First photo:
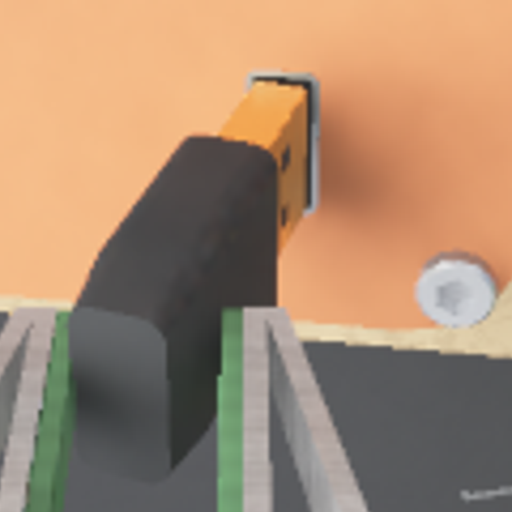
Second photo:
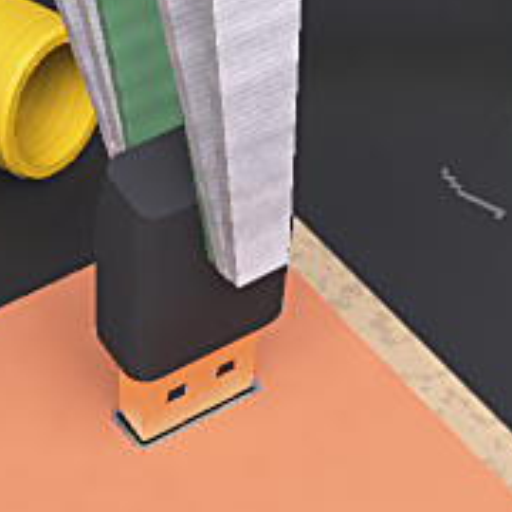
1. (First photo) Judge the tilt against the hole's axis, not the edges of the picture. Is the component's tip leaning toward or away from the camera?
It's leaning toward the camera.
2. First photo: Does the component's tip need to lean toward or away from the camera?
It needs to lean away from the camera.
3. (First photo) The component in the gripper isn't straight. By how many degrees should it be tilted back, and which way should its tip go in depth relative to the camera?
2.4°, tip away from the camera
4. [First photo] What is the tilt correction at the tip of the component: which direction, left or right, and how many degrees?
Left, 10.9°
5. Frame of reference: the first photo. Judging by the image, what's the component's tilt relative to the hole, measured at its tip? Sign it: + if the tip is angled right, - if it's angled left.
10.9°
